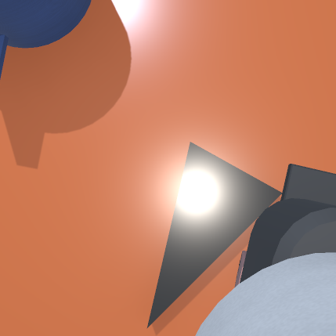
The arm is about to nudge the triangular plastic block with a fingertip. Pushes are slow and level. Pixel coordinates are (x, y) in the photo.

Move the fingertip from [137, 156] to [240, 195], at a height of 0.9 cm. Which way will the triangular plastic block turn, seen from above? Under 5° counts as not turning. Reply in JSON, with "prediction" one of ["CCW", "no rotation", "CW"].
{"prediction": "CW"}
